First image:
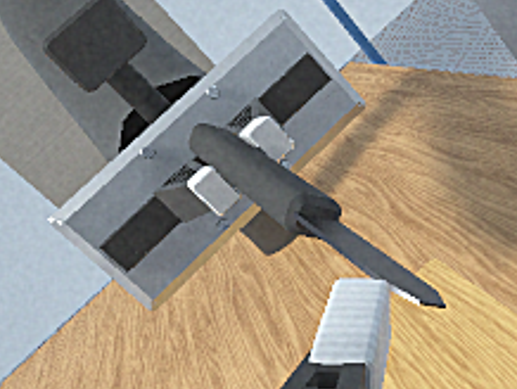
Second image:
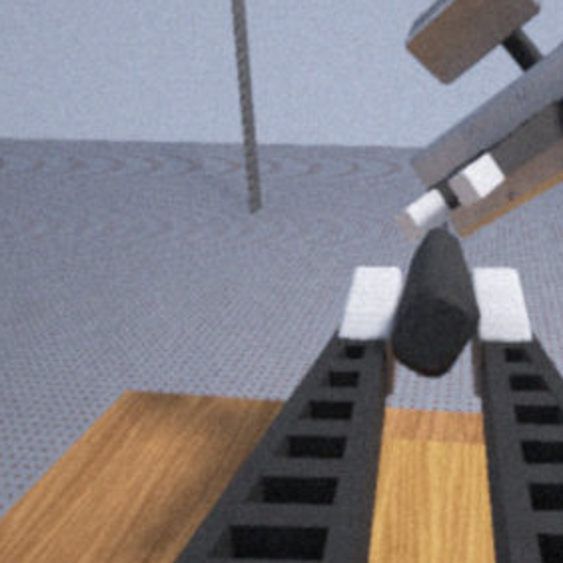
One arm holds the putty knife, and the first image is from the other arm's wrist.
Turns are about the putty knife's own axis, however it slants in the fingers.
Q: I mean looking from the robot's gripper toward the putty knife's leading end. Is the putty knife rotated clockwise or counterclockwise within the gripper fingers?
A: Clockwise

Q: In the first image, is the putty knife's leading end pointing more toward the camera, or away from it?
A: Toward
